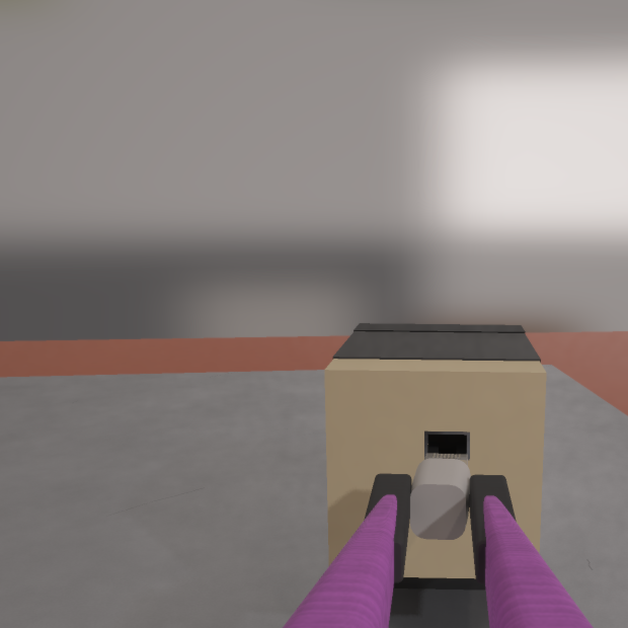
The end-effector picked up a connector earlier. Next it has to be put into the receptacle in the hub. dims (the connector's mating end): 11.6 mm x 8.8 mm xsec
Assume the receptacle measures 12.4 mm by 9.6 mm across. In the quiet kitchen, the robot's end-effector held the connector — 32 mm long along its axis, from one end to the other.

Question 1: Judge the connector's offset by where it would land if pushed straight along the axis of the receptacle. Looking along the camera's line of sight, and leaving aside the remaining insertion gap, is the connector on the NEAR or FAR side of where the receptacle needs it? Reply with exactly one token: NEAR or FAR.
NEAR
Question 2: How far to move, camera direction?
3.4 mm away from the camera.
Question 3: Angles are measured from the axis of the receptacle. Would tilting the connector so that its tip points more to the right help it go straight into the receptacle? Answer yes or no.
no
